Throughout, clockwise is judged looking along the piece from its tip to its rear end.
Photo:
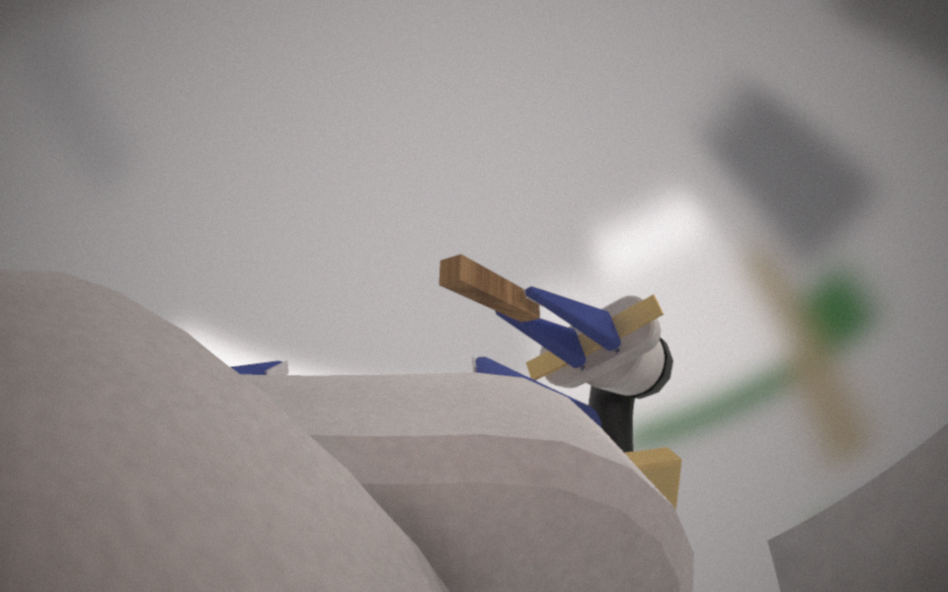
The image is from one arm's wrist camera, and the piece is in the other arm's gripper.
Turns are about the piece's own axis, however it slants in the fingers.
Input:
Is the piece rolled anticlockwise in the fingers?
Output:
no
